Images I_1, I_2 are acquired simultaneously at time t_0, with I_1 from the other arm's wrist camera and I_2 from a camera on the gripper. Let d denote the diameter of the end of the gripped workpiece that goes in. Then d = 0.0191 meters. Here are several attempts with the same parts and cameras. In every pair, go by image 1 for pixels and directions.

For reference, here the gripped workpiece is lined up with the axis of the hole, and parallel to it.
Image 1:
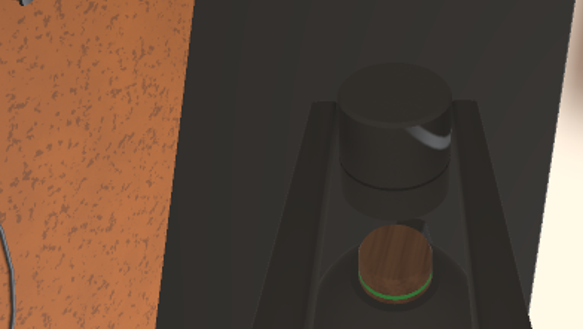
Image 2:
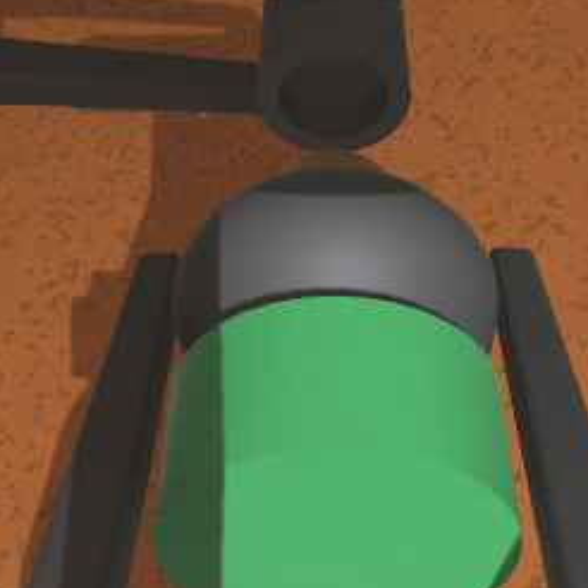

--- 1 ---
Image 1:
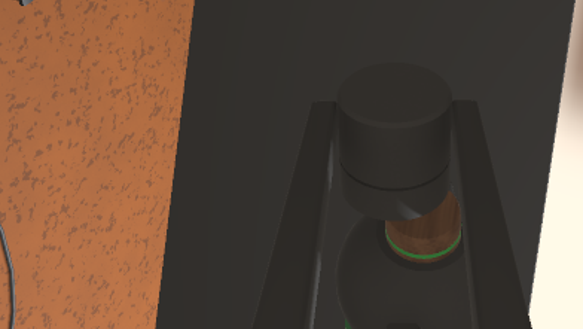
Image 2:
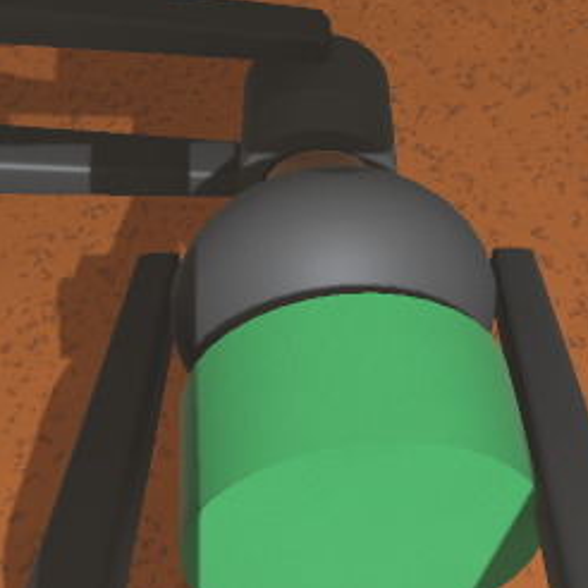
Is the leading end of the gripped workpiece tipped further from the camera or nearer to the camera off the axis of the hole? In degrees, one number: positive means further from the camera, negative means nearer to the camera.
-4.5
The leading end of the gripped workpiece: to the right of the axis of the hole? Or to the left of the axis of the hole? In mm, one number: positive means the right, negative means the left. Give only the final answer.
7.0
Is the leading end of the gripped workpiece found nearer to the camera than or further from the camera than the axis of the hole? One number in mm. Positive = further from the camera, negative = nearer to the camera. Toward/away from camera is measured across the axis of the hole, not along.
-1.1
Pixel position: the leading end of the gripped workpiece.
[423, 208]

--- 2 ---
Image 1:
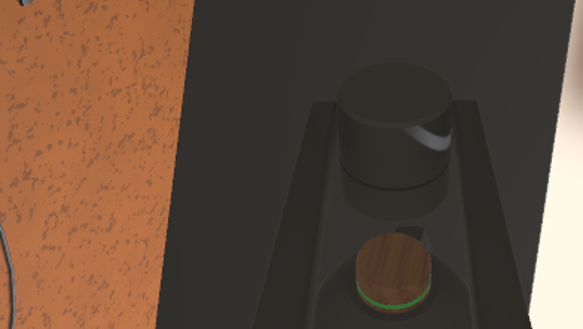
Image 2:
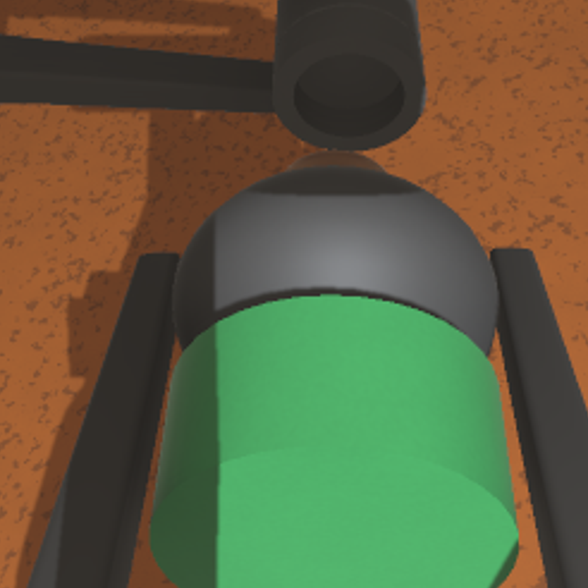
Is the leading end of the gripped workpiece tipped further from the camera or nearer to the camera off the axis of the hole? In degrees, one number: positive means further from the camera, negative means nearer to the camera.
0.7
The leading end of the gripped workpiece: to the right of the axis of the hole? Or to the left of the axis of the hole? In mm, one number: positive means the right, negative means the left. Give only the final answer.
-0.5
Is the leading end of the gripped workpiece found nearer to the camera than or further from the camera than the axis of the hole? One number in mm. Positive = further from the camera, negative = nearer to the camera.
-2.4
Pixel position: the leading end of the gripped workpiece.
[393, 259]

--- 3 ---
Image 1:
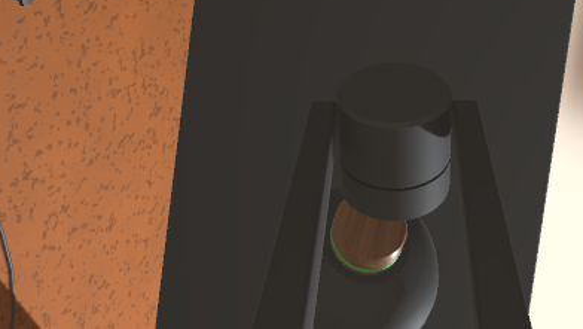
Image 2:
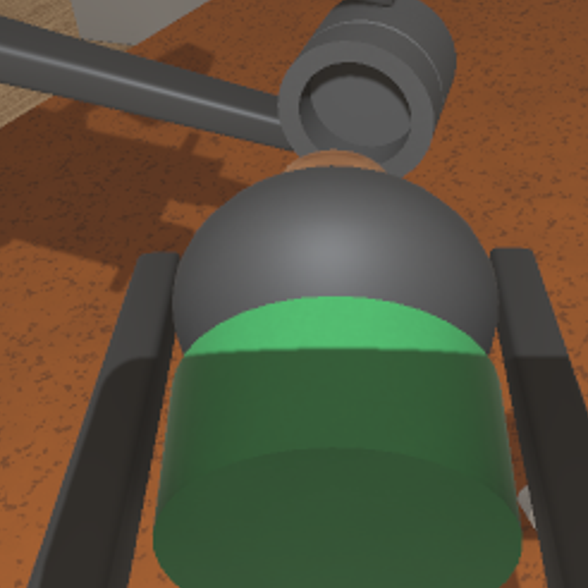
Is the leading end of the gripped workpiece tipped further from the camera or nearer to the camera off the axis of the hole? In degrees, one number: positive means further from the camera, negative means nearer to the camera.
-18.0
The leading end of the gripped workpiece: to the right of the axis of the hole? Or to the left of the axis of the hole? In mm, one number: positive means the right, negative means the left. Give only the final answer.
-6.0
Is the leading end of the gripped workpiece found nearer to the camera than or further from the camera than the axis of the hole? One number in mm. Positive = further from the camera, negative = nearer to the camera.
1.7
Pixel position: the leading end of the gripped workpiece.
[371, 223]
